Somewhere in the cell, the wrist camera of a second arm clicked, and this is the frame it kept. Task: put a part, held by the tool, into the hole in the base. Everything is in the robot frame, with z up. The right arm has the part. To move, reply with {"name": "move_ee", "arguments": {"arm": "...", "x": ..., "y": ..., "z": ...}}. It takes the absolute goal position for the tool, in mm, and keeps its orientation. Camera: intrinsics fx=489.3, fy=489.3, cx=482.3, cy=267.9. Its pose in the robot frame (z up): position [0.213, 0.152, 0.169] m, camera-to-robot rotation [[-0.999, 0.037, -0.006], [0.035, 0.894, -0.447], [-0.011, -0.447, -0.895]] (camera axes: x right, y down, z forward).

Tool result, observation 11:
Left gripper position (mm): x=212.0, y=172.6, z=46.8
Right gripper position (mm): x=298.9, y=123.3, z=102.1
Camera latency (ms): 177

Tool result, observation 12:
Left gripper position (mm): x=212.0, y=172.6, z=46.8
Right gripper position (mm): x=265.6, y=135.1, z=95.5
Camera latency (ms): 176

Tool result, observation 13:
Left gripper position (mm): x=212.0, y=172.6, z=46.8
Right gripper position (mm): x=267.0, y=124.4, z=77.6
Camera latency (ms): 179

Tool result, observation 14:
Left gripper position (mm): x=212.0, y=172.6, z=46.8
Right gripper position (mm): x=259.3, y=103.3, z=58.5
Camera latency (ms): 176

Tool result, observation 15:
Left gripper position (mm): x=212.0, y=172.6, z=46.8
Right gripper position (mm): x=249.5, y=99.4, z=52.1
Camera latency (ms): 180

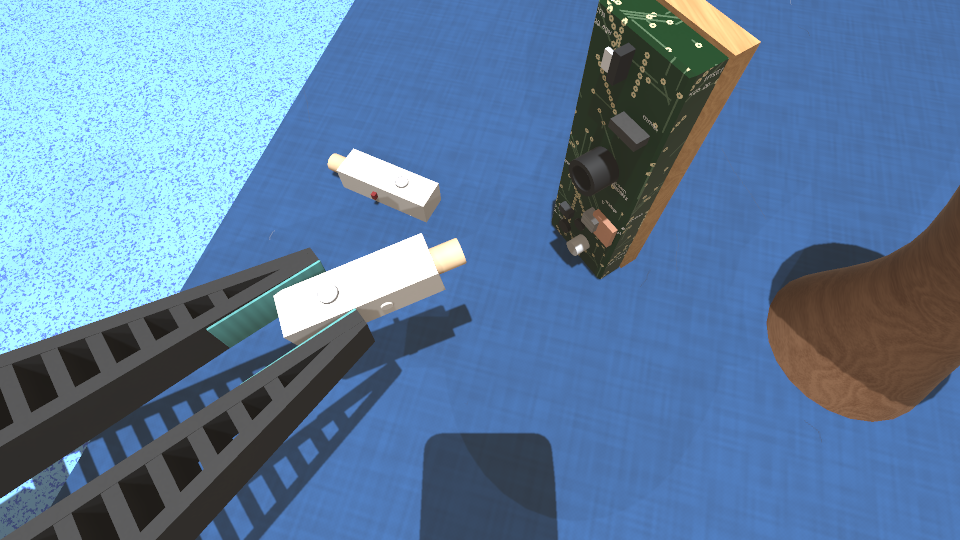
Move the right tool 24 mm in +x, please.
{"name": "move_ee", "arguments": {"arm": "right", "x": 273.5, "y": 99.4, "z": 52.1}}
